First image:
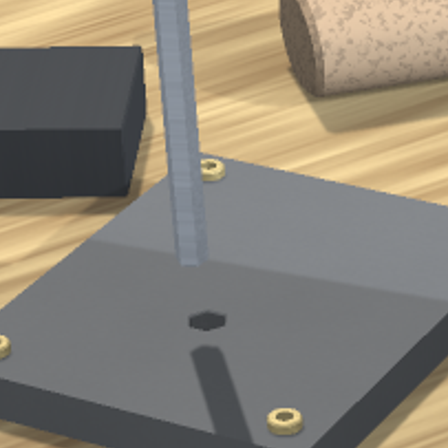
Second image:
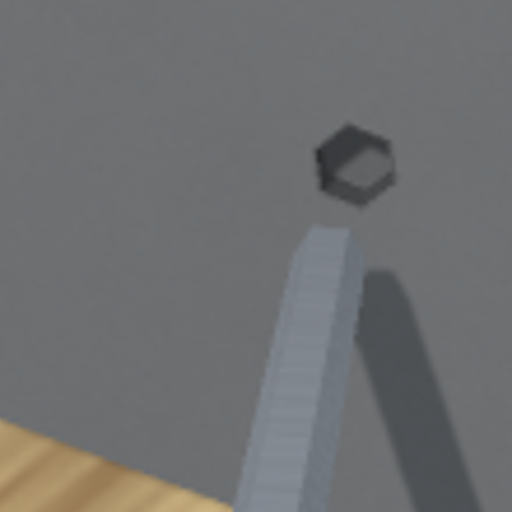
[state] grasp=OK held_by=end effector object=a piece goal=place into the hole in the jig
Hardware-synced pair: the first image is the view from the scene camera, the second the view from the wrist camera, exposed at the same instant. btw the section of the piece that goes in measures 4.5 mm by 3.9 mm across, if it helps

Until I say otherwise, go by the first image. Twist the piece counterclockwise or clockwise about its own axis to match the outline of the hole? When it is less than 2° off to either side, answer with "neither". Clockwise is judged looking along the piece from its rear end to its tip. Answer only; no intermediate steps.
clockwise
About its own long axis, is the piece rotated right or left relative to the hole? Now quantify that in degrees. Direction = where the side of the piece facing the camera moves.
20° right
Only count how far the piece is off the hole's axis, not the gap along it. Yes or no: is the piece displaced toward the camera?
Yes
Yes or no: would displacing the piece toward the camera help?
No
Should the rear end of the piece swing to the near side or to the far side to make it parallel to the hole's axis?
far side
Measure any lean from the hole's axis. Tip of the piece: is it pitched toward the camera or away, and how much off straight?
Away, 4°
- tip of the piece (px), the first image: (192, 259)
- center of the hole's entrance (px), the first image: (207, 320)
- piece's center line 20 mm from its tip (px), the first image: (181, 128)
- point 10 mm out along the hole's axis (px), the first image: (203, 254)
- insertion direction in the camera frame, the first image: [0.05, 0.86, 0.51]
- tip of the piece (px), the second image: (330, 256)
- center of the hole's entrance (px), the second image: (355, 168)
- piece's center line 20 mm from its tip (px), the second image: (306, 378)
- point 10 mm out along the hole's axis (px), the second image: (345, 205)
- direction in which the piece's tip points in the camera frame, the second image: [-0.07, -0.40, 0.91]
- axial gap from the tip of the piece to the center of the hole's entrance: 10.8 mm
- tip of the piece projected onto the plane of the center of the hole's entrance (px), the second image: (341, 213)
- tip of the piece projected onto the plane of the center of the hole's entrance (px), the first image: (197, 331)
